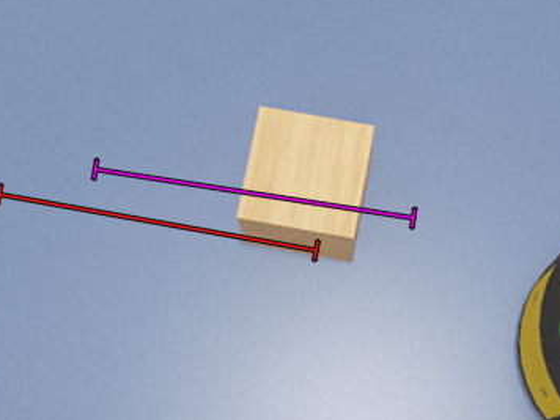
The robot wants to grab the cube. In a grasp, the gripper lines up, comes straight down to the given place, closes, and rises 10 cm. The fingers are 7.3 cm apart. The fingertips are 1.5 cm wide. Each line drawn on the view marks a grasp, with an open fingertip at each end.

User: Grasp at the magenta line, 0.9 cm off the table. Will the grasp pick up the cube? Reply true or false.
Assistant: true
